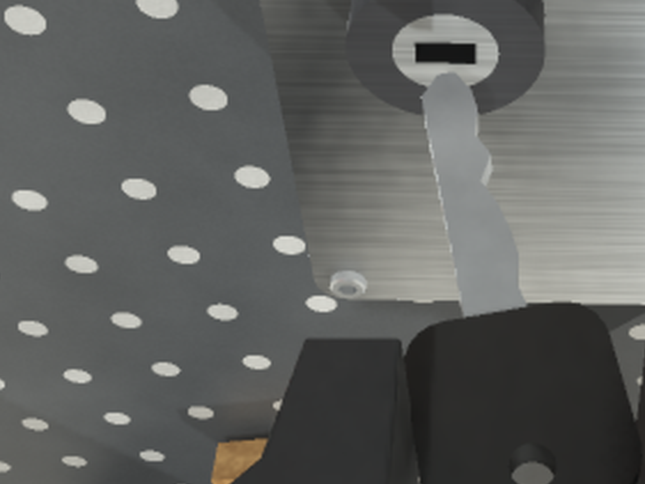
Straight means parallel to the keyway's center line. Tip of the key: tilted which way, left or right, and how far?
11° to the left
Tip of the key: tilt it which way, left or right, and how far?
11° to the right
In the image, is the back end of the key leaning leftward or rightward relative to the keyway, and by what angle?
Rightward, 11°
